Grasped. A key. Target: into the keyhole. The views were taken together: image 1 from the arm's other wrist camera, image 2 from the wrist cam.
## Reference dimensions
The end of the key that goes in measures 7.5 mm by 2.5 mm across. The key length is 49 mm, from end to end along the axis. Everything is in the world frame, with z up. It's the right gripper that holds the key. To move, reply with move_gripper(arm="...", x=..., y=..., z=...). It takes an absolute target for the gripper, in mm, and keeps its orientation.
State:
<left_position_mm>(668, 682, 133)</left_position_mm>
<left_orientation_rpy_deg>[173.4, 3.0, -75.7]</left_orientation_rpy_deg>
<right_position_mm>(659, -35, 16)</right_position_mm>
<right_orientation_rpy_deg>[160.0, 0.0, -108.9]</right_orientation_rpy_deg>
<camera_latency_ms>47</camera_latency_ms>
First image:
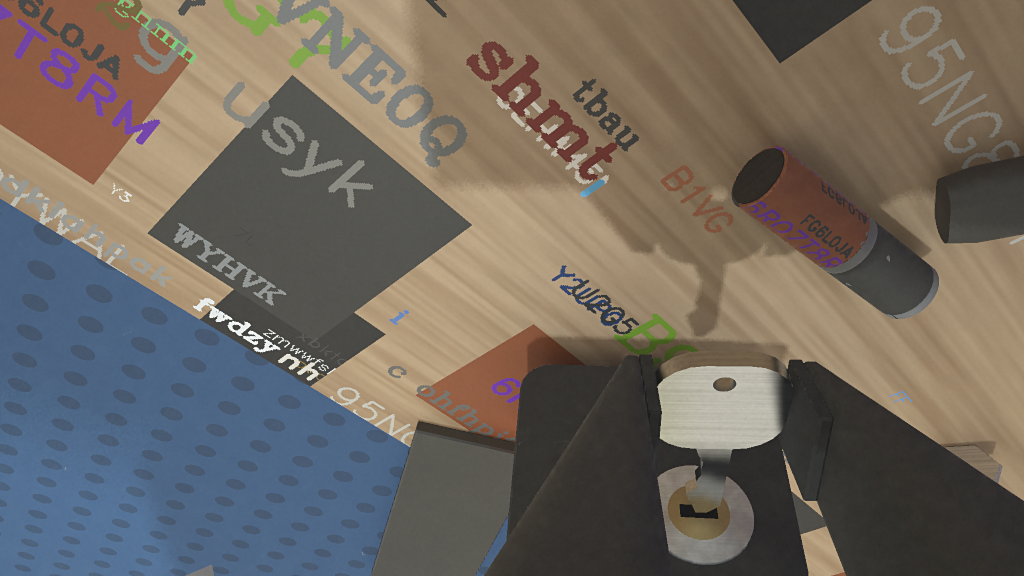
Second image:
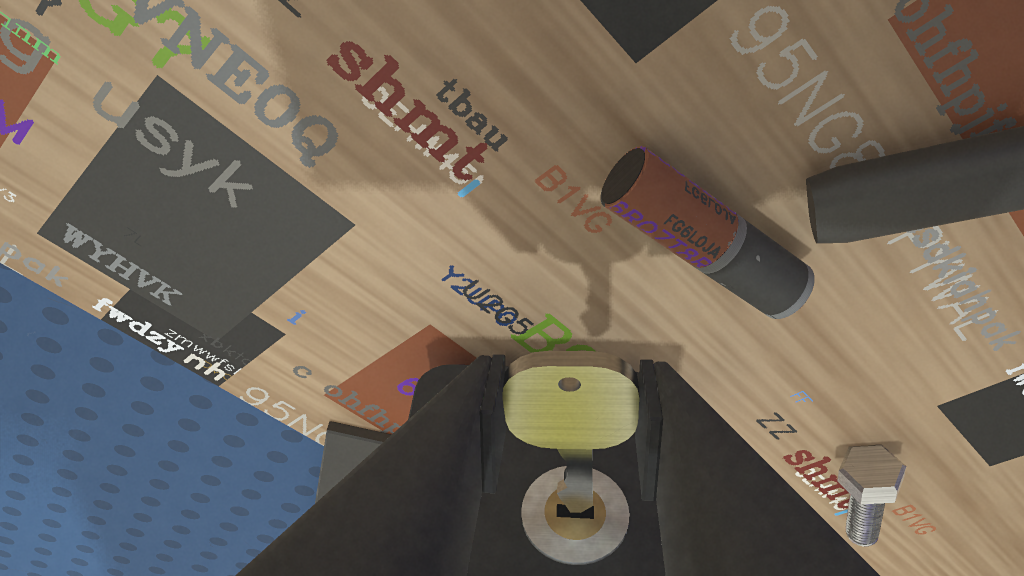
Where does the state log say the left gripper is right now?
(668, 682, 133)
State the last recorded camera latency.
47 ms
